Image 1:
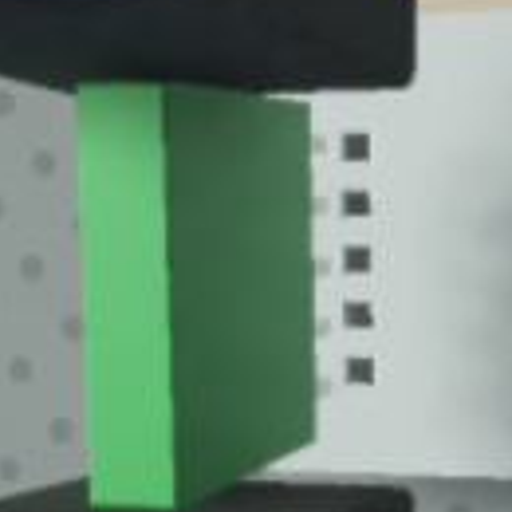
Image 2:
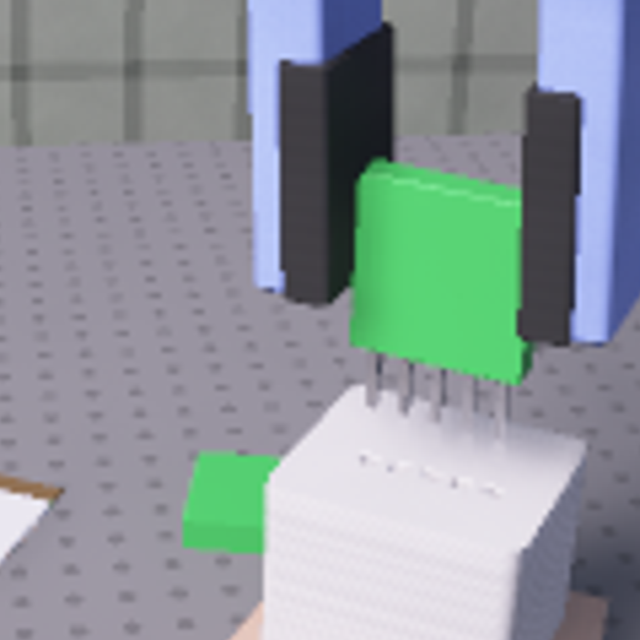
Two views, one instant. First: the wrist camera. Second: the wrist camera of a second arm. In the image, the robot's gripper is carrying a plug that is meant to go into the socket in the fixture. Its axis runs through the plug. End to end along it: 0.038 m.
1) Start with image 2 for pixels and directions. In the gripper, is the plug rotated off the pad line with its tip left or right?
left

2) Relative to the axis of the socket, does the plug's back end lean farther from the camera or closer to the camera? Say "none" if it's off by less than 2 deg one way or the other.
none

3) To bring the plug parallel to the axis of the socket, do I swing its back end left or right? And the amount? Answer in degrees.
0 deg

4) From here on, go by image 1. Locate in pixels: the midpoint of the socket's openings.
[358, 260]

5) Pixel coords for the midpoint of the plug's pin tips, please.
[321, 266]

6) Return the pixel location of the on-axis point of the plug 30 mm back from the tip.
[178, 290]

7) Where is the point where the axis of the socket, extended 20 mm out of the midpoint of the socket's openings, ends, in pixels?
[282, 273]

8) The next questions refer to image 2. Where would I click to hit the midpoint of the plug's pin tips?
[434, 421]

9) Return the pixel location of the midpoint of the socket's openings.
[430, 475]

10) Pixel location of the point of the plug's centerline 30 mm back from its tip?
[450, 235]

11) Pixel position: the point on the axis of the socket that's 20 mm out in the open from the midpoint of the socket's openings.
[440, 357]

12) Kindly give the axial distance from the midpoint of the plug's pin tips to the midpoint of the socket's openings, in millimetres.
9.5 mm

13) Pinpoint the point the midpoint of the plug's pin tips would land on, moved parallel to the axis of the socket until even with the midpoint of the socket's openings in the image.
[429, 476]

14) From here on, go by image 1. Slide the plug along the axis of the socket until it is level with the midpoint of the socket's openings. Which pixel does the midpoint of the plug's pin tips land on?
[355, 260]

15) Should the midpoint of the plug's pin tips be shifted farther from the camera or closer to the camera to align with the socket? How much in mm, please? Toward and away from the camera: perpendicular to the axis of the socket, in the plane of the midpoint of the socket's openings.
closer, 0.3 mm

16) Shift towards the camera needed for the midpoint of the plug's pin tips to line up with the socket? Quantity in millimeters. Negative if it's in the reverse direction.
0.3
